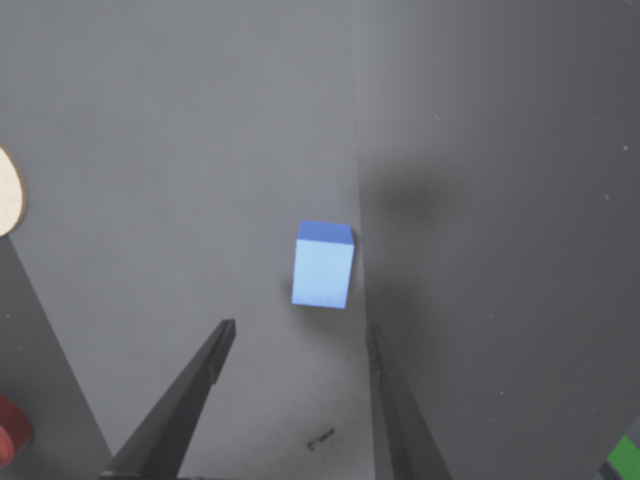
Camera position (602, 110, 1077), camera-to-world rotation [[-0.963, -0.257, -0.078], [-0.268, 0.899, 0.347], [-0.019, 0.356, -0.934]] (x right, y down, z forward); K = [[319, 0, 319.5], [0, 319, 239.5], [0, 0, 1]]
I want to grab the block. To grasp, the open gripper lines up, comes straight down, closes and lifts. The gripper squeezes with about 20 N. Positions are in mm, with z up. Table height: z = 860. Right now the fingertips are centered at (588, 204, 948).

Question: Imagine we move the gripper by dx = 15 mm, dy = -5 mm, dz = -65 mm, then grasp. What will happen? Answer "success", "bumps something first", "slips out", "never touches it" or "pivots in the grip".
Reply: bumps something first

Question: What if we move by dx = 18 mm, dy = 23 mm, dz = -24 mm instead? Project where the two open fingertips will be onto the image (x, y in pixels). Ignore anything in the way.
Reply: (209, 325) and (318, 328)

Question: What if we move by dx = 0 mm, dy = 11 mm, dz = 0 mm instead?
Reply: (232, 343) and (358, 346)

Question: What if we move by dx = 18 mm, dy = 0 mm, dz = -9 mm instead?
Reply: (206, 307) and (330, 310)
